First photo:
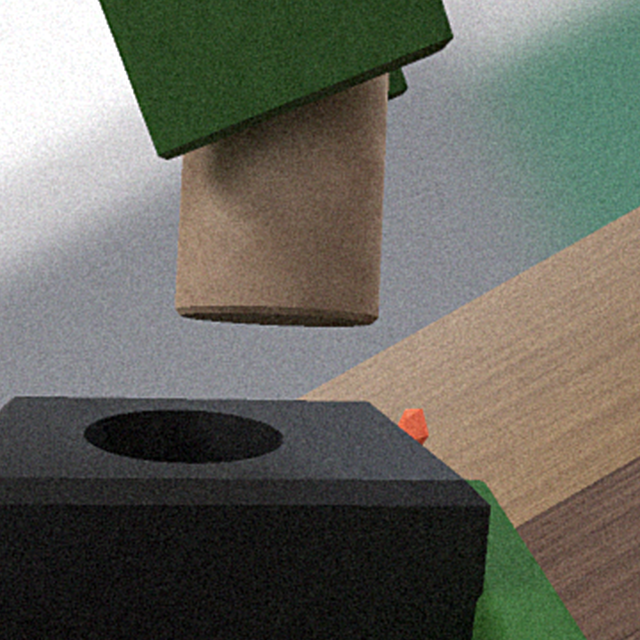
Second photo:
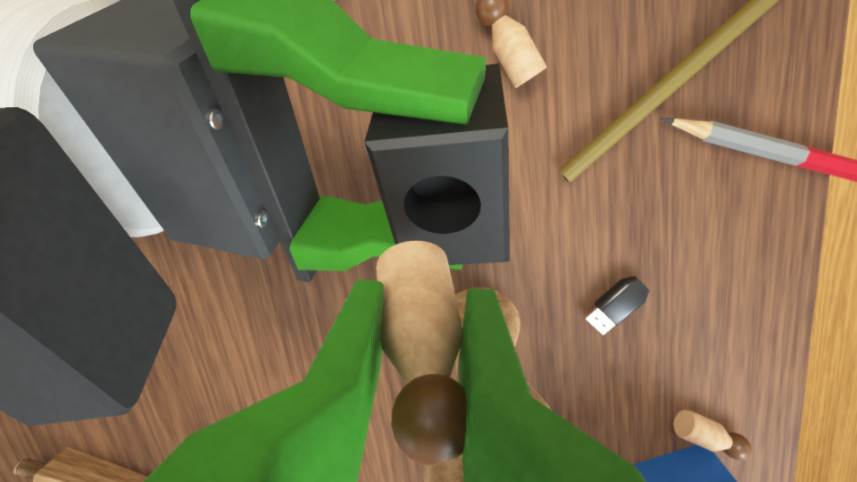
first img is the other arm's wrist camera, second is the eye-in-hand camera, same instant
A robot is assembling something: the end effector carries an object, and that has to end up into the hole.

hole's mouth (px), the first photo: (184, 433)
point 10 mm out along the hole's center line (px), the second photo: (440, 236)
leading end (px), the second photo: (412, 263)
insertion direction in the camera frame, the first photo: [-0.04, 0.99, 0.15]
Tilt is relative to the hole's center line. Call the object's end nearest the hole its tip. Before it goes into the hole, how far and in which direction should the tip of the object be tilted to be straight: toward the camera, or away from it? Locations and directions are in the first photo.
11° away from the camera
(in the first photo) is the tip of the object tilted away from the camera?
no
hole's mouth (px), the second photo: (442, 206)
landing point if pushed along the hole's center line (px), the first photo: (268, 458)
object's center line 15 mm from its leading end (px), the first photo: (283, 138)
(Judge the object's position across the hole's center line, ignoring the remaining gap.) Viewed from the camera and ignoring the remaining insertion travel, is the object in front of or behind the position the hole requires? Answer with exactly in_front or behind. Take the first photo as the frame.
in_front
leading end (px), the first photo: (275, 320)
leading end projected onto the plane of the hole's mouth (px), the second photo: (415, 228)
